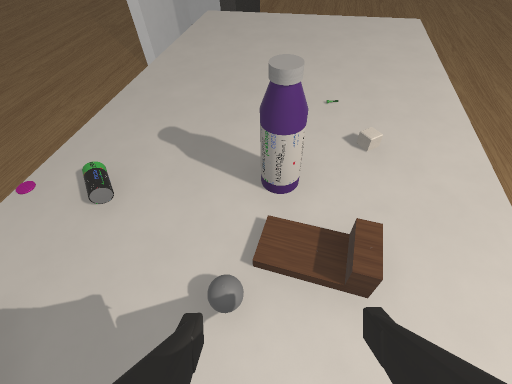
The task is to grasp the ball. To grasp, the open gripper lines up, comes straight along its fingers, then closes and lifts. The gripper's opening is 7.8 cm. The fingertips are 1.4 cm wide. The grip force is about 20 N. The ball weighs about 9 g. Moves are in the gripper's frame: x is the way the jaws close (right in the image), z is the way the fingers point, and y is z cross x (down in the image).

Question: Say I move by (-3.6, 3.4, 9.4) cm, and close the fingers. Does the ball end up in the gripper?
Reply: Yes.

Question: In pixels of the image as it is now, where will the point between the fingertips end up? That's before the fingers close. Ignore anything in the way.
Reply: (230, 303)

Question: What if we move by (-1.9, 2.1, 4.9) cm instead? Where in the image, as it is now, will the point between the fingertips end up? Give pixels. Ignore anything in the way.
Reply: (248, 314)

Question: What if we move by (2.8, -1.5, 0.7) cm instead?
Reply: (335, 288)

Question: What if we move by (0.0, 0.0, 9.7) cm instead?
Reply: (271, 260)

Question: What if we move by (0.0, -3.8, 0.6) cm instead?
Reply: (279, 245)
